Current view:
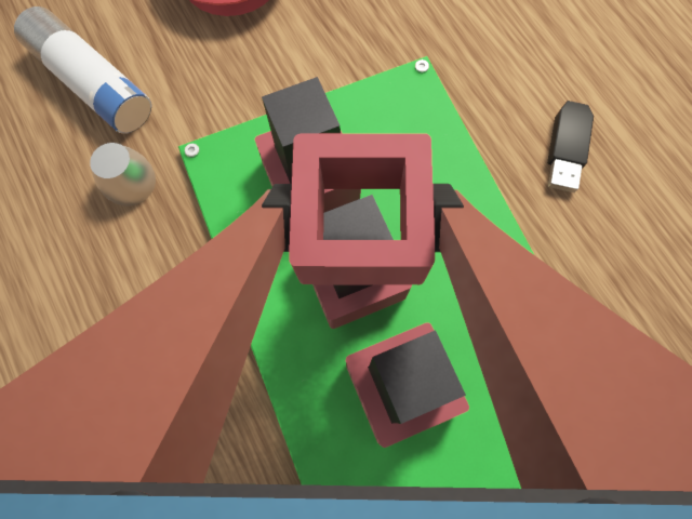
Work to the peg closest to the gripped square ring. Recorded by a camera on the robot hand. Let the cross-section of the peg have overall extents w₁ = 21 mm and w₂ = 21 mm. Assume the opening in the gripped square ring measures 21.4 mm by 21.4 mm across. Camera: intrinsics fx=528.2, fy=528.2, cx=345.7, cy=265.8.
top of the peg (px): (355, 233)
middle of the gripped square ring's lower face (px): (361, 225)
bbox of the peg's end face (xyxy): [312, 194, 398, 274]
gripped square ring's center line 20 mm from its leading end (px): (362, 198)
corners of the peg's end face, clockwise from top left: (312, 217), (372, 194), (398, 250), (337, 274)
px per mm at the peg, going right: 3.1
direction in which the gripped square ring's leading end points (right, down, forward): [0.03, 0.25, 0.97]
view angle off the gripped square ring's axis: 19 degrees
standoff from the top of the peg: 2.12 cm
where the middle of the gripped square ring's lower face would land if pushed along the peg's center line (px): (360, 248)
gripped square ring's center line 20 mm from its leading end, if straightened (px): (363, 196)

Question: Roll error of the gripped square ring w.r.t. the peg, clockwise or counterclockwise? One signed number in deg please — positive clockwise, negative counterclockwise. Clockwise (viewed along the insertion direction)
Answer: 23

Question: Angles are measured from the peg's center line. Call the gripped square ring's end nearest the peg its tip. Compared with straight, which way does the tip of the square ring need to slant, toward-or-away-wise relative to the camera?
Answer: Toward the camera

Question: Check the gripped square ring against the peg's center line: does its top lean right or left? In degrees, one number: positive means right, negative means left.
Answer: -1

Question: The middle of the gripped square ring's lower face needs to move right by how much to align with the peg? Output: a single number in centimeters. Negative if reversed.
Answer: -0.18

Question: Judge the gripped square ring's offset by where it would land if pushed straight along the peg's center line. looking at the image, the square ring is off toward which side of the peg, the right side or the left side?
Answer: the right side

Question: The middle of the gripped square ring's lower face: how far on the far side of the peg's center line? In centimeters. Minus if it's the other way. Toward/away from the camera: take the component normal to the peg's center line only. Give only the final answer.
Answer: -0.49
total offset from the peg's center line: 0.53 cm
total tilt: 2 degrees
